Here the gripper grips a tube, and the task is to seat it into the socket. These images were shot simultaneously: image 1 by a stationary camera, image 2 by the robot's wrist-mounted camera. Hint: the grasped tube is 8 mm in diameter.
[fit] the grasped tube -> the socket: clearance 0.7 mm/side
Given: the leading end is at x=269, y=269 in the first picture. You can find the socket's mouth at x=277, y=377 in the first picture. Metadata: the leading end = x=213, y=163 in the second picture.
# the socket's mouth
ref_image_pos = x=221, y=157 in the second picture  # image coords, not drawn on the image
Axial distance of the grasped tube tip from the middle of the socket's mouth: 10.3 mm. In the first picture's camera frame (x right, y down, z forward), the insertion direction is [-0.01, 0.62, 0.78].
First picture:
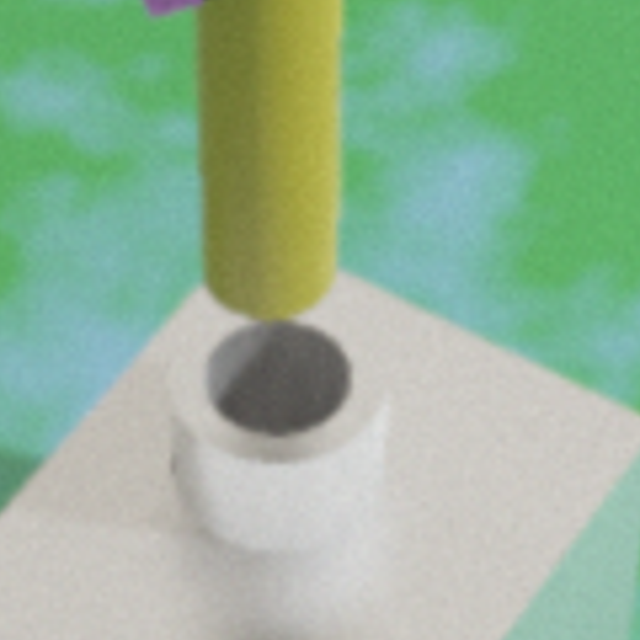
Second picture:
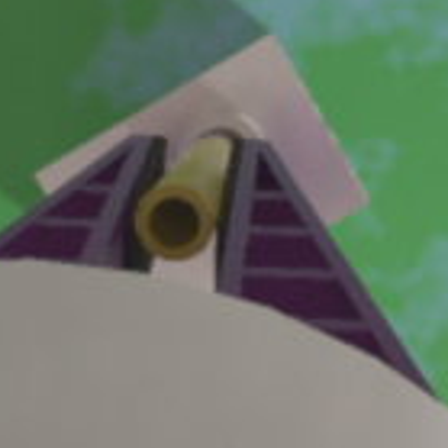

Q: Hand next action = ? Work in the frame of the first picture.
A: It's lined up and straight, so push it straight in.
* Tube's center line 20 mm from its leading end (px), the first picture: x=266, y=28
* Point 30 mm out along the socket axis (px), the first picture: x=275, y=29
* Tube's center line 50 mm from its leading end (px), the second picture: x=184, y=208
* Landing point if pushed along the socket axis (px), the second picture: x=218, y=157
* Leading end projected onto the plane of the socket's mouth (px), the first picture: x=270, y=379
